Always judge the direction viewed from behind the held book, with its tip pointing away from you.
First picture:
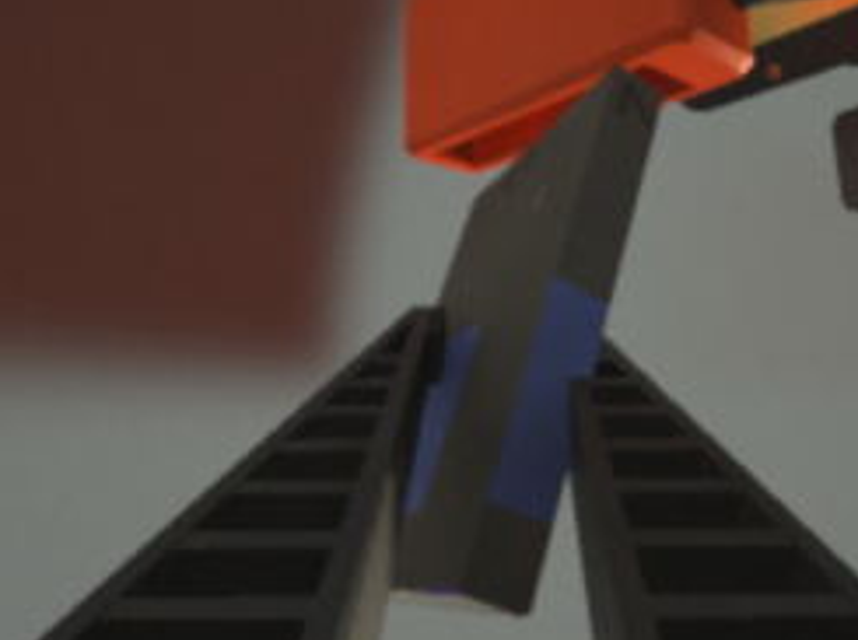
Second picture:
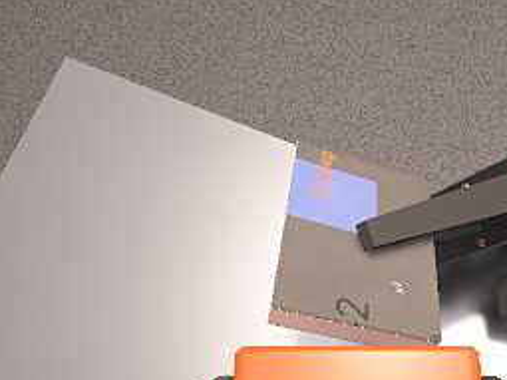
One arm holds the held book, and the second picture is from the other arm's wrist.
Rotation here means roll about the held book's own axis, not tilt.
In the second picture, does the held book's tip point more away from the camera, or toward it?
toward
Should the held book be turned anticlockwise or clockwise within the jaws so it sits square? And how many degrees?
anticlockwise, 27.3 deg
